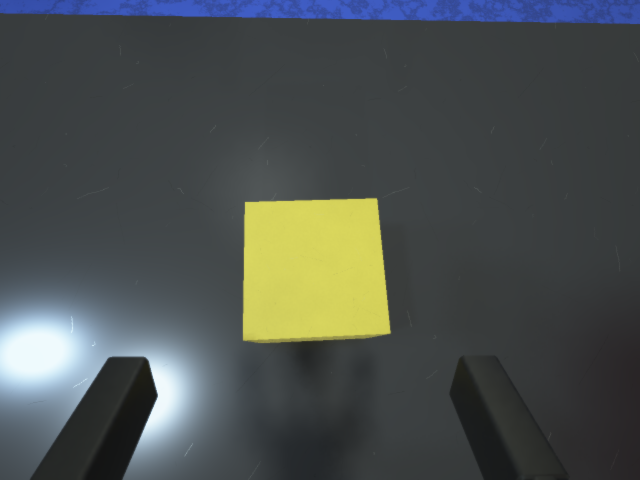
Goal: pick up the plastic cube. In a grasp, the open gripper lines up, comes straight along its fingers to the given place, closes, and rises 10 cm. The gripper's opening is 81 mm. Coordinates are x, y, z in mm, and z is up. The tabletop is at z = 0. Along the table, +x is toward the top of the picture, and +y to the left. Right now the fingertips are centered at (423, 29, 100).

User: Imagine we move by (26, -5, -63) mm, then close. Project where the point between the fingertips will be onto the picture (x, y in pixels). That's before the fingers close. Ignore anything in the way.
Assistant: (318, 306)

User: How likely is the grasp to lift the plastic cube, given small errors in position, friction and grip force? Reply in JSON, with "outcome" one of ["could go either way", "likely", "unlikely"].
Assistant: {"outcome": "likely"}

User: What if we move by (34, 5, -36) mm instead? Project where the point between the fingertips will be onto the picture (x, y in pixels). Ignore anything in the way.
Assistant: (294, 276)

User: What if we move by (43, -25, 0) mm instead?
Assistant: (387, 226)
